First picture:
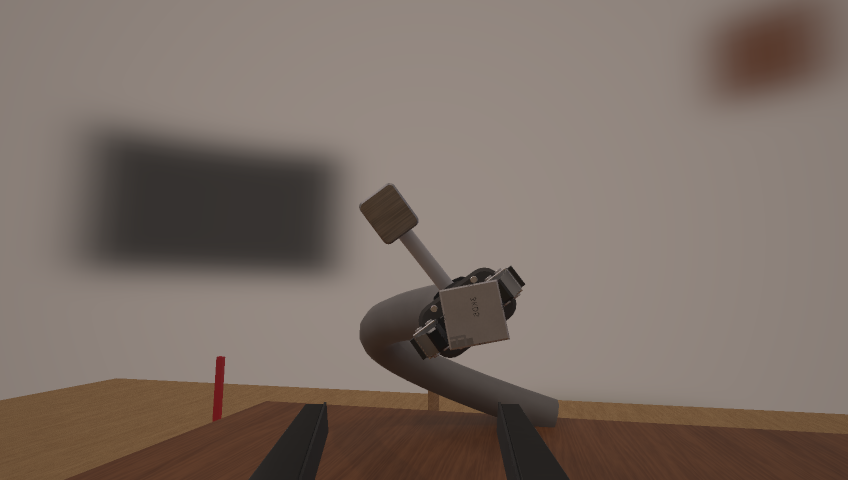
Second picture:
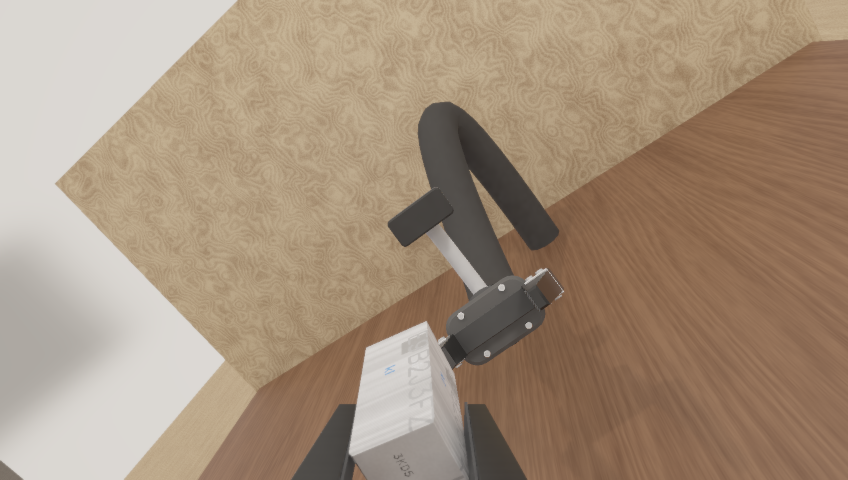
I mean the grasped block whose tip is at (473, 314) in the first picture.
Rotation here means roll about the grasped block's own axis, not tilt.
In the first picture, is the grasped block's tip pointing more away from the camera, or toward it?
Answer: toward

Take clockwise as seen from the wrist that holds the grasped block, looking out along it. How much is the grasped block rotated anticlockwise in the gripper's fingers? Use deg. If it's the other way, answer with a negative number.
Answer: +25

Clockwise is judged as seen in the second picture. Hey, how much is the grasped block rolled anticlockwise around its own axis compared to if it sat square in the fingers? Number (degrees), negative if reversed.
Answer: +25
